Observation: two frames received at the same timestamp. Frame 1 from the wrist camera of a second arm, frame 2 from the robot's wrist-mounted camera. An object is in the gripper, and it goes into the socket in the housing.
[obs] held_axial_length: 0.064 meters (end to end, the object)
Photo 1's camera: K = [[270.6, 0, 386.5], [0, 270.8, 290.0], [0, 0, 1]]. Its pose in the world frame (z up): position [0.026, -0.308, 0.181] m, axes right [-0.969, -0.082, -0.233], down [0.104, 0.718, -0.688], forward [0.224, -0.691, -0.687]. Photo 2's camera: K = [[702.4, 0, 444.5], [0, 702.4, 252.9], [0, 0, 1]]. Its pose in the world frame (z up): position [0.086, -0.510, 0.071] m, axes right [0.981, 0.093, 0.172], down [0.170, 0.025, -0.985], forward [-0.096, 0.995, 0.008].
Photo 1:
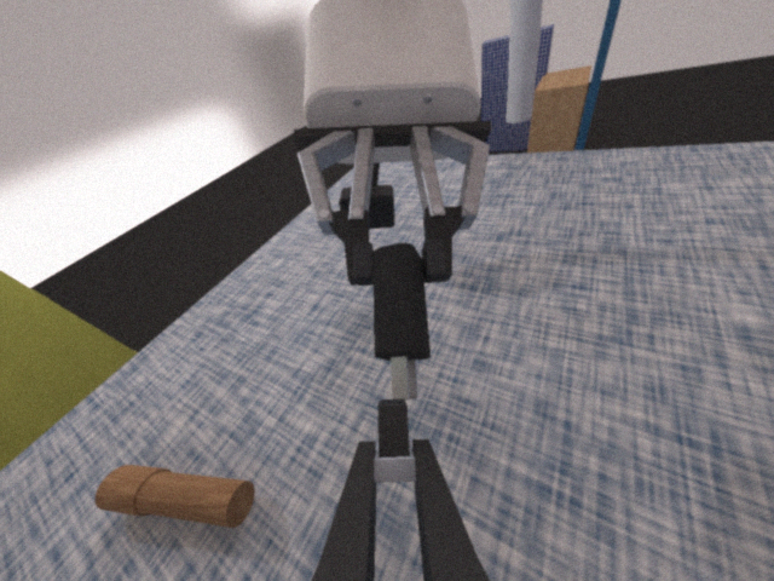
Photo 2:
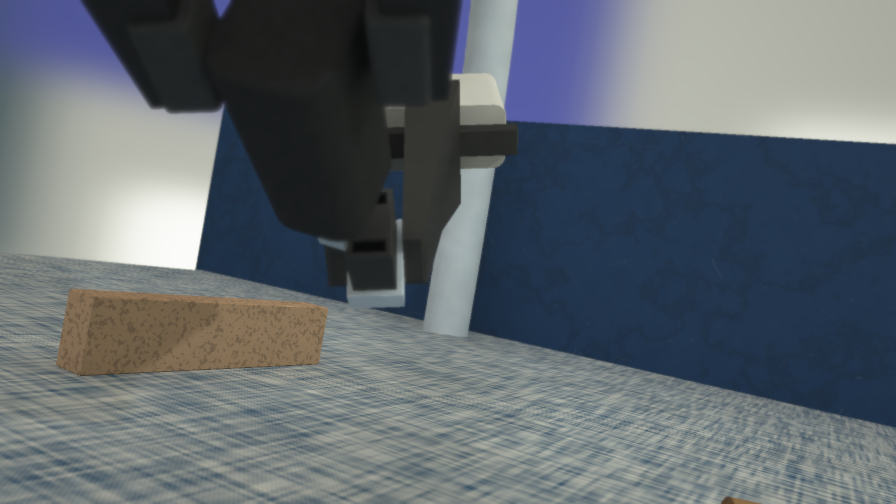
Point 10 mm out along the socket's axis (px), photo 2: [364, 197]
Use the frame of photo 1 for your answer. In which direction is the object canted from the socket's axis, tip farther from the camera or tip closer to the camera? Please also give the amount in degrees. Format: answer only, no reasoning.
Closer, 4°
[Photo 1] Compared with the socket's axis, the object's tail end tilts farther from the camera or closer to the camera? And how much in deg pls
Farther, 4°
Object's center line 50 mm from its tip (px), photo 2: [304, 79]
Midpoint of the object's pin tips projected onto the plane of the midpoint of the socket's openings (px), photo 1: [406, 400]
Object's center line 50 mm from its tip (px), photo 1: [399, 282]
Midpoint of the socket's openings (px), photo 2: [368, 221]
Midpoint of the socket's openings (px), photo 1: [392, 401]
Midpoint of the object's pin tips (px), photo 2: [344, 221]
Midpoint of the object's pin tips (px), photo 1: [406, 399]
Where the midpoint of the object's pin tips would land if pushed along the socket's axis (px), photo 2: [344, 222]
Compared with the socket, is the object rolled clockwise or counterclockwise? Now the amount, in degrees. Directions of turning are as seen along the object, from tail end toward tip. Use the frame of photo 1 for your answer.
Clockwise, 20°
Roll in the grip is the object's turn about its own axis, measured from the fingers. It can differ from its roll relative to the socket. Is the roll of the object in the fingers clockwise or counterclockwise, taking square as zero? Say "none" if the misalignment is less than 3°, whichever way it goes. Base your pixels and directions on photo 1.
Clockwise
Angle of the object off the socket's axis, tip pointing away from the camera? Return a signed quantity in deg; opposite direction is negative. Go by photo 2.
4
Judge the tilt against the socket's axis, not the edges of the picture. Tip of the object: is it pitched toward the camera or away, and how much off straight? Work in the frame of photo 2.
Away, 4°
